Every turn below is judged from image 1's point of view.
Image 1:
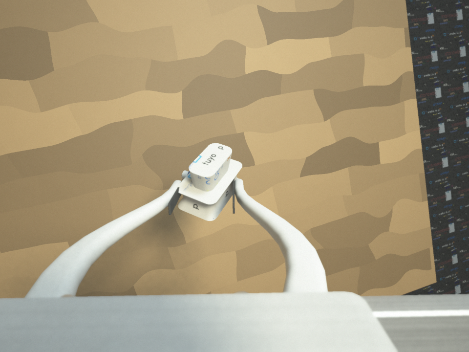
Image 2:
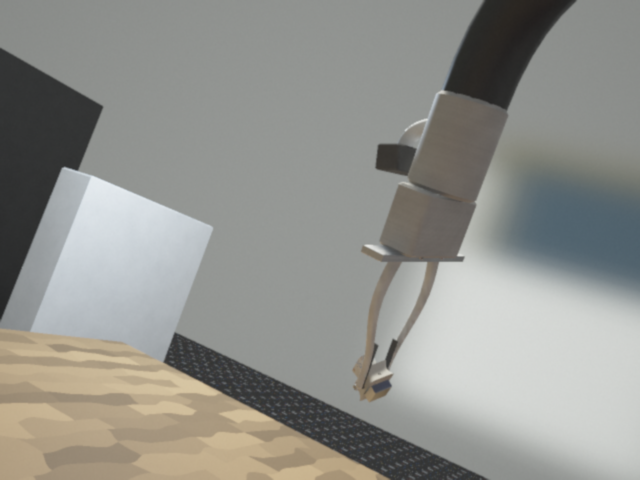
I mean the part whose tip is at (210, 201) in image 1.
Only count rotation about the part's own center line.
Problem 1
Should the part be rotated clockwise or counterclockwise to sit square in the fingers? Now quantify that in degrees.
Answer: Counterclockwise, 26°
